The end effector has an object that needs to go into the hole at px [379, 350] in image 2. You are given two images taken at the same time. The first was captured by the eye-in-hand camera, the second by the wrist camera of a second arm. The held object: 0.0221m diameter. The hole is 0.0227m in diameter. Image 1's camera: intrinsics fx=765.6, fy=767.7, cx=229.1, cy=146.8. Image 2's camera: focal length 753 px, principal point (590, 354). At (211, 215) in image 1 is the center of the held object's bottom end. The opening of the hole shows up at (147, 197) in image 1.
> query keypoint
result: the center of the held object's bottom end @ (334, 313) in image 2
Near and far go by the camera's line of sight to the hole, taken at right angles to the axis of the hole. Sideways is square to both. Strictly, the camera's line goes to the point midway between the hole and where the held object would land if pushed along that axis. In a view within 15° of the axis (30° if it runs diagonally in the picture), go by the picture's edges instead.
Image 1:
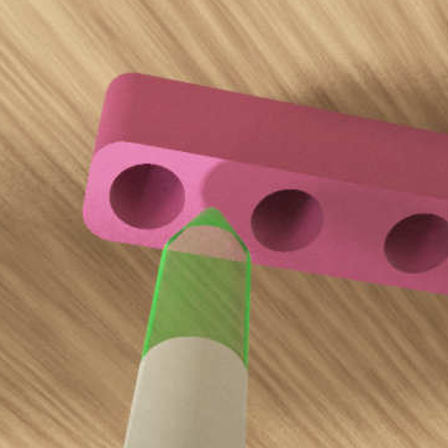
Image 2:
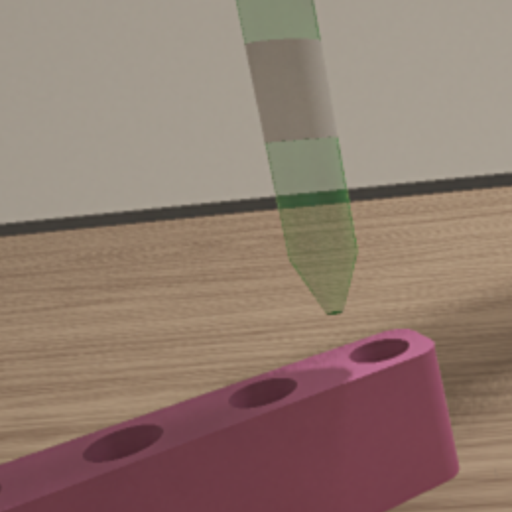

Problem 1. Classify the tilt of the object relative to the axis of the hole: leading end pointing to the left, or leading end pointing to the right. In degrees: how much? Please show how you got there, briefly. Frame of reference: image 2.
Leading end at (334, 313)
50 mm back along its center line: (306, 162)
If it were straight, that would be at (296, 165)
The difference has a component of 10.4 px to the right
At about 3.31 px/mm, that's 10.4 / 3.31 = 3.1 mm
Its rear end leans asin(3.1 / 50) = 4° that way, so its leading end points to the left
Answer: left, 4°
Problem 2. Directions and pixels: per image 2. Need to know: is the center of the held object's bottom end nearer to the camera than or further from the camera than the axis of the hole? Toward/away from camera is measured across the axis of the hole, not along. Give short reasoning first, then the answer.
Image 2: leading end at (334, 313), hole at (379, 350)
Image 1: leading end at (211, 215), hole at (147, 197)
Let g be the gap along the axis, d the offset away from image 2's camera, and s the offset to the right in image 2
s ≈ -11.7 mm
In image 2 it looks 15.8 mm out along the axis: 0.93 g + 0.36 d + 0.01 s = 15.8
In image 1 it looks 4.0 mm out along the axis: 0.5 g + 0.78 d - 0.38 s = 4.0
Solving: g = 23.1 mm, d = -15.4 mm
Answer: nearer
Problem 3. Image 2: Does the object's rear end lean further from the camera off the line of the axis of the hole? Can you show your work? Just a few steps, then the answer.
If it were straight, the object would be seen about 72° from end-on
It's seen about 78° from end-on
Its rear end leans 78 - 72 = 6° further from the camera, so its leading end points nearer to the camera
Answer: yes
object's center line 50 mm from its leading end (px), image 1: (196, 351)
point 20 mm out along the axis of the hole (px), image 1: (145, 233)
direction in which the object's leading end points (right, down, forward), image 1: [0.04, -0.50, 0.87]
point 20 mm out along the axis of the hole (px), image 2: (367, 300)
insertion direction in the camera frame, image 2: [0.10, 0.90, 0.41]
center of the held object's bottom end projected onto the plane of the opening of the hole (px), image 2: (350, 373)
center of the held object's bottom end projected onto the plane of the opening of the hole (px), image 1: (208, 174)
